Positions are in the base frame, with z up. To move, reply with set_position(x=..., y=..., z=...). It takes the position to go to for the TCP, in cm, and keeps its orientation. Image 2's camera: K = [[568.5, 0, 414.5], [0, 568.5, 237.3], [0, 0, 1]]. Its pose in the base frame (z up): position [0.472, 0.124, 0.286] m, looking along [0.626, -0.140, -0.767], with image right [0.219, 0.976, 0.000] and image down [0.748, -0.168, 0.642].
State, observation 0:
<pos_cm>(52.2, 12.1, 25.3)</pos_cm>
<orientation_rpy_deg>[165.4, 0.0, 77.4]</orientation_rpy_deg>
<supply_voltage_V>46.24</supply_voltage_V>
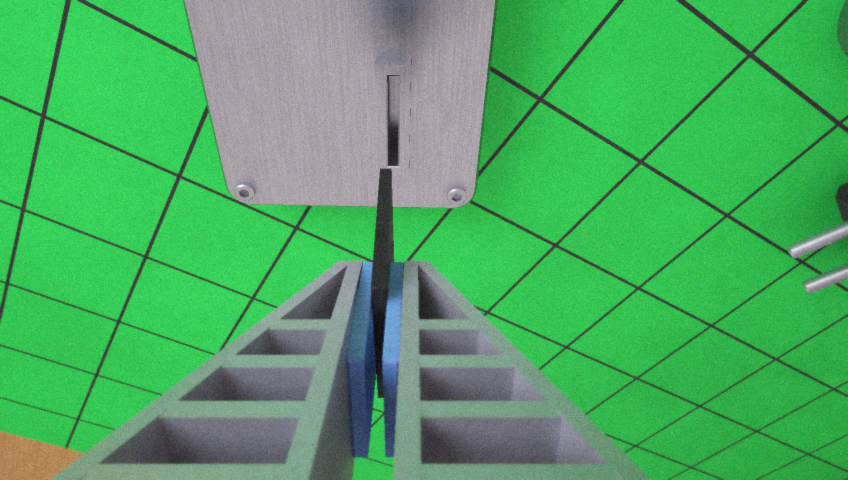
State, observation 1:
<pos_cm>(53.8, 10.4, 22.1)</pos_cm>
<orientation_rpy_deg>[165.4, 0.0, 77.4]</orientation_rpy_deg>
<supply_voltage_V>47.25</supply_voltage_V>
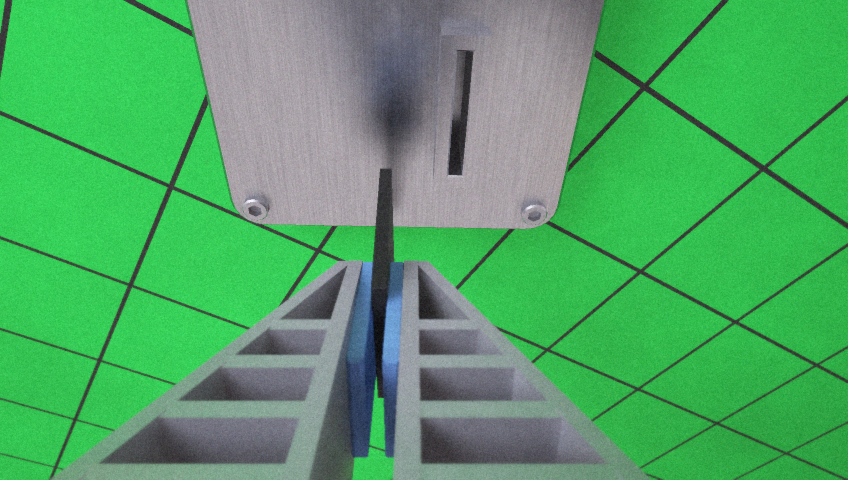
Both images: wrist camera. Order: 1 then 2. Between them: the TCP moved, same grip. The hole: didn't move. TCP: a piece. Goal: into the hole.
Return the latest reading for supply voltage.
47.25 V
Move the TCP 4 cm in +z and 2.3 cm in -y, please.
set_position(x=53.8, y=8.1, z=26.1)
